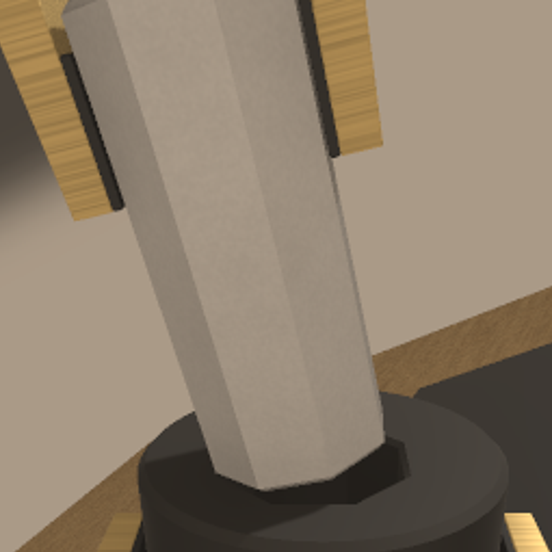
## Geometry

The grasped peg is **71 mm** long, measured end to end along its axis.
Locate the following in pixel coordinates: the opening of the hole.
(314, 458)
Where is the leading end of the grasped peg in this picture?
(302, 446)
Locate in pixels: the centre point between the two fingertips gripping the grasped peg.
(229, 176)
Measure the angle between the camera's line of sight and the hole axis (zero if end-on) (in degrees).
64°
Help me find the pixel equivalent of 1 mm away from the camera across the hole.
2.4
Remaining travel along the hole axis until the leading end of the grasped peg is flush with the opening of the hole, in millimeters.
3.6 mm
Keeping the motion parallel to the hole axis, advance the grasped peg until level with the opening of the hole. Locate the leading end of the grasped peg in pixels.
(302, 464)
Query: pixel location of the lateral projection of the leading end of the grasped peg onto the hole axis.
(314, 441)
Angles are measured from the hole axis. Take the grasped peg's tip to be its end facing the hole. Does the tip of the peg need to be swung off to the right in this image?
No.
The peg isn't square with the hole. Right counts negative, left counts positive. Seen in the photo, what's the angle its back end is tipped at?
13°
